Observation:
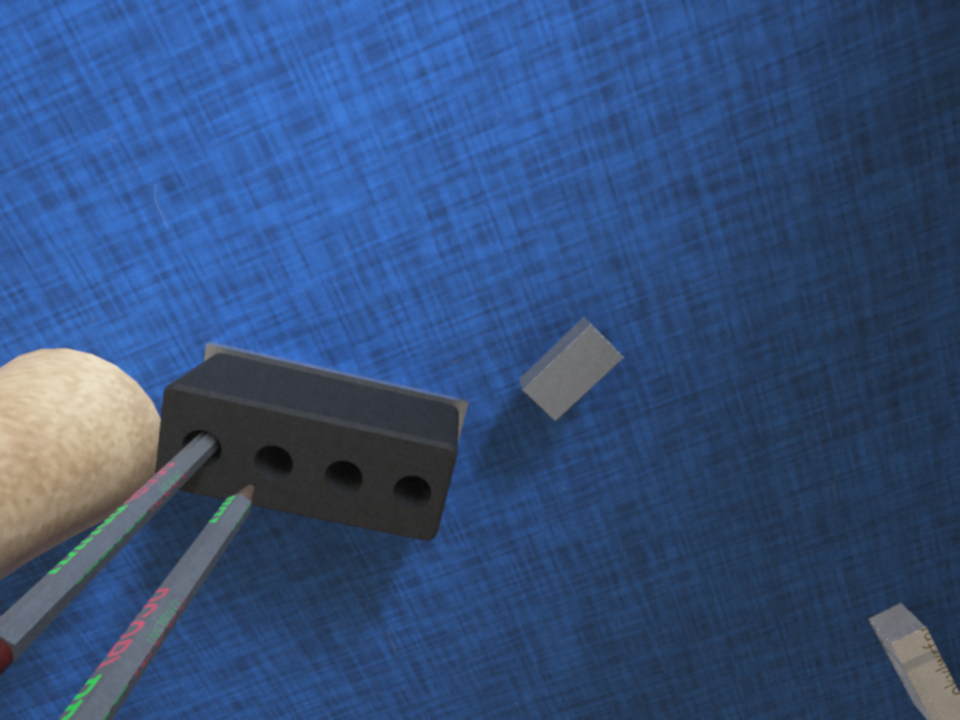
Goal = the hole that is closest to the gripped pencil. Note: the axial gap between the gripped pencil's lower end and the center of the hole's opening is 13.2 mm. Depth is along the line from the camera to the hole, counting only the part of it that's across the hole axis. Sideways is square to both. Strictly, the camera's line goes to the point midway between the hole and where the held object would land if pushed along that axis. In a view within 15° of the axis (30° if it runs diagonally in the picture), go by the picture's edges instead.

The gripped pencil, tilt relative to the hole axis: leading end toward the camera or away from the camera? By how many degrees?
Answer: 0°
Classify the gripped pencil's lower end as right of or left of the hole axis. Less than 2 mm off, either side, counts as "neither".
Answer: neither
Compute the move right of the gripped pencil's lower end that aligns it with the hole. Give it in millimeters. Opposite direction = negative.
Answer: +1
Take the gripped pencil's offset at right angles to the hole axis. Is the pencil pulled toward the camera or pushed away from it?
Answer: pushed
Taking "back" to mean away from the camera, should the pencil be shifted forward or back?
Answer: forward
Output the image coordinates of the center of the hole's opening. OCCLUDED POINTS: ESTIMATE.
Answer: (273,463)
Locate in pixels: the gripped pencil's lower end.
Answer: (254,483)
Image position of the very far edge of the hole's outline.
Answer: (263,477)
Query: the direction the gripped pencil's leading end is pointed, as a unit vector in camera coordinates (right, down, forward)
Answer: [-0.02, -0.30, 0.95]
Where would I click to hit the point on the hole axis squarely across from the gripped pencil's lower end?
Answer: (260,481)
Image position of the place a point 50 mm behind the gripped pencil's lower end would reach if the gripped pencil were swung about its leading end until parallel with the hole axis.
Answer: (181,584)
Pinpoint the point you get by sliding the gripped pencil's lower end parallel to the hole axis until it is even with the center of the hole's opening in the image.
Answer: (268,464)
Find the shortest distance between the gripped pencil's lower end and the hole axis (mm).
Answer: 2 mm
